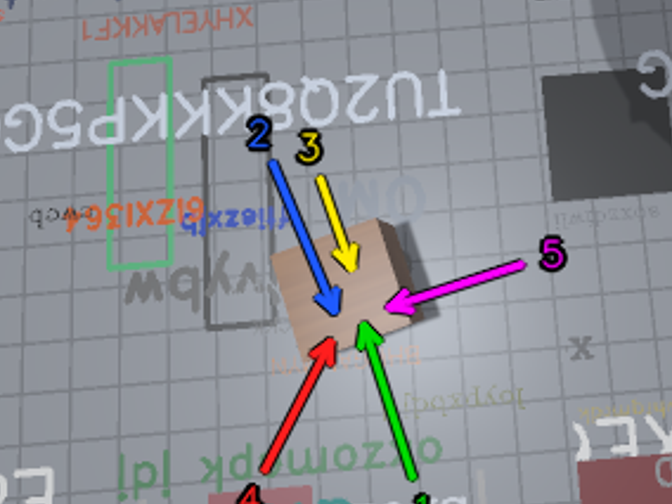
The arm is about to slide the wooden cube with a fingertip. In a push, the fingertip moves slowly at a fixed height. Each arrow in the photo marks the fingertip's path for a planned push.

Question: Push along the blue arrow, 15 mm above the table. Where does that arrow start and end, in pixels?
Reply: From [272, 163] to [334, 311]

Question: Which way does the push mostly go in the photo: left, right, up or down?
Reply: down

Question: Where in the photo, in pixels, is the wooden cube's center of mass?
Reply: [352, 289]

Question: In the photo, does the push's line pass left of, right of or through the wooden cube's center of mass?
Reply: Left of it

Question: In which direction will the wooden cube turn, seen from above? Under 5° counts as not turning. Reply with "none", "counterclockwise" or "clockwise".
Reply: counterclockwise
